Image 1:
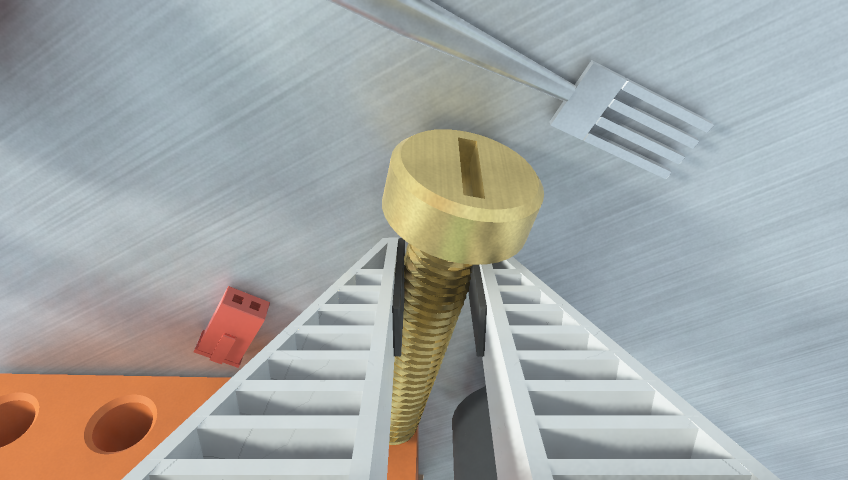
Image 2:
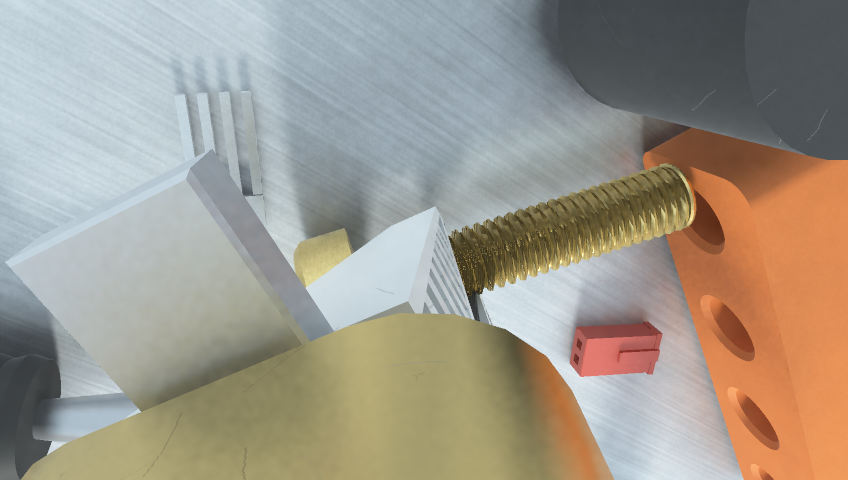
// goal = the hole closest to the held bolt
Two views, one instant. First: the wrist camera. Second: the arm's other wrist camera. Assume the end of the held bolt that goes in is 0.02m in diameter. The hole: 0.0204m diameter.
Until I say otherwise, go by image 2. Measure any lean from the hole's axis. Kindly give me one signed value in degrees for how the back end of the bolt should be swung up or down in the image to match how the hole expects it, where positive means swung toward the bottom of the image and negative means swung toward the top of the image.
+10°

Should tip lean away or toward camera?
toward

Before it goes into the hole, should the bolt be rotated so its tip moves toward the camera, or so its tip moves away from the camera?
It should be rotated so its tip moves toward the camera.

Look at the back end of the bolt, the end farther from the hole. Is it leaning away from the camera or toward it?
Toward it

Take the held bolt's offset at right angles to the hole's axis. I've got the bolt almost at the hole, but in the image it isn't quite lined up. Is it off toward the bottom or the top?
top

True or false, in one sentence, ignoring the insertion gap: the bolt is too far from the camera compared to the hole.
False, it is not too far from the camera.

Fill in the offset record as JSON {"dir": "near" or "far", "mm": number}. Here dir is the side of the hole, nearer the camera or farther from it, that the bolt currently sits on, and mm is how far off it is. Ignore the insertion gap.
{"dir": "near", "mm": 5.0}
